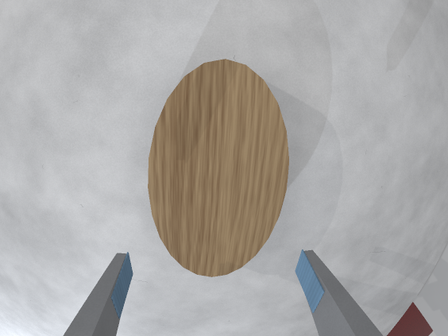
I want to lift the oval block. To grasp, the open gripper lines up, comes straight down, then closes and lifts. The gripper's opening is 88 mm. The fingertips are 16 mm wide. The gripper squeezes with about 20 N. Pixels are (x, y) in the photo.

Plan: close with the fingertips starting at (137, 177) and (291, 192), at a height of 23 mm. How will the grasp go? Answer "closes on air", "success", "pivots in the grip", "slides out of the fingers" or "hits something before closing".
success
